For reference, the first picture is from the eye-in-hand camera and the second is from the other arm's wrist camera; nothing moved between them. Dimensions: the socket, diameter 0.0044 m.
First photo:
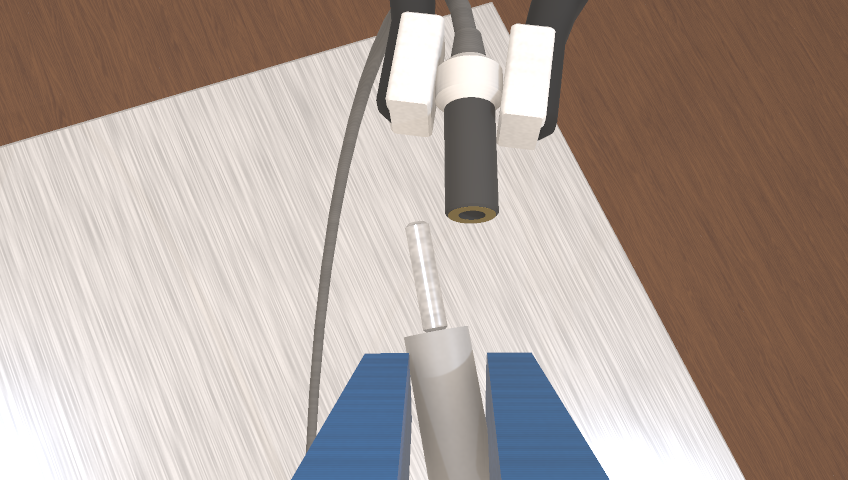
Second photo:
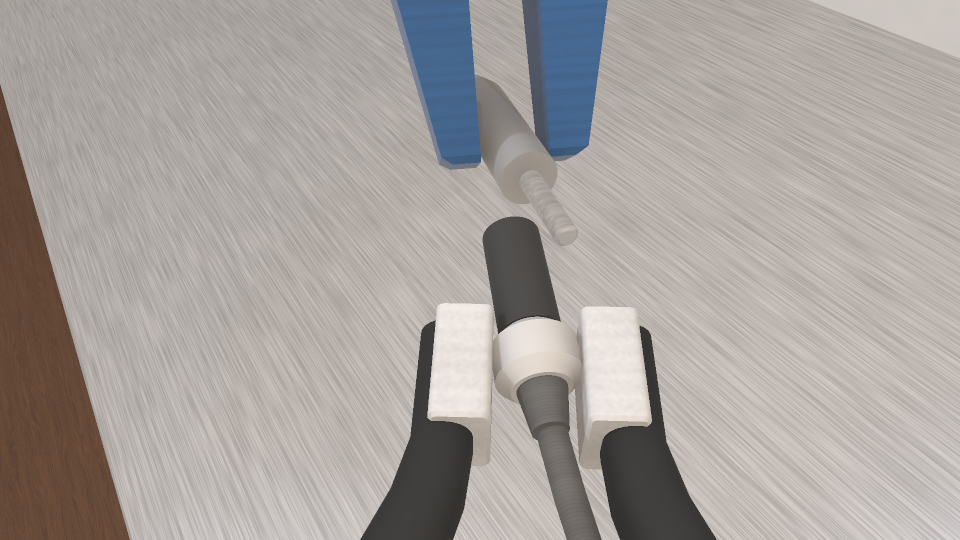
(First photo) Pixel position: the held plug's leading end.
x=416, y=223
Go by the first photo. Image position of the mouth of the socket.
x=472, y=215
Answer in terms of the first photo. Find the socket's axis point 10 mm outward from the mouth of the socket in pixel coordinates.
x=473, y=275
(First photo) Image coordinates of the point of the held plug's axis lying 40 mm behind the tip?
x=461, y=472
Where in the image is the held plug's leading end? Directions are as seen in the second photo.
x=567, y=237
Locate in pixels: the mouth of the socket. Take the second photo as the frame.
x=510, y=235
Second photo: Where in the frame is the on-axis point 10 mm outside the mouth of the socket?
x=501, y=190
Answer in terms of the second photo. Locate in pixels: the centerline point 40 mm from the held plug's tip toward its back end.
x=491, y=120
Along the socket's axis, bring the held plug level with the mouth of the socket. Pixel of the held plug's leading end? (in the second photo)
x=568, y=239
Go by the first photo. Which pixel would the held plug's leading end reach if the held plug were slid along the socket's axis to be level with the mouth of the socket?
x=416, y=220
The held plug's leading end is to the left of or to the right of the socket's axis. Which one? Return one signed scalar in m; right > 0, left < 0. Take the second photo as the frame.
0.008
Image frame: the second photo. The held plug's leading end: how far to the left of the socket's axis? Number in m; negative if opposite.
-0.008
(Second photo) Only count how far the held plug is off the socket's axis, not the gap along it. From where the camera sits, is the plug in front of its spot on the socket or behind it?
behind
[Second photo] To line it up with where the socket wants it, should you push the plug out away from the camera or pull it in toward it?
Pull in
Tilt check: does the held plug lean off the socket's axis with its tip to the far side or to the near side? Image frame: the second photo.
Near side
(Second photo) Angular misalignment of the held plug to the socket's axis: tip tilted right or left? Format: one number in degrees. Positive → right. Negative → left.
12
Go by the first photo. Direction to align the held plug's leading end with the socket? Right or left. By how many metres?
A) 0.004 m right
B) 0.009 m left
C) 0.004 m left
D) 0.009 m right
D
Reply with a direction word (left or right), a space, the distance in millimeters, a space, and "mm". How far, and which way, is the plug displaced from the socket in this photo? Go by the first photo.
left 9 mm
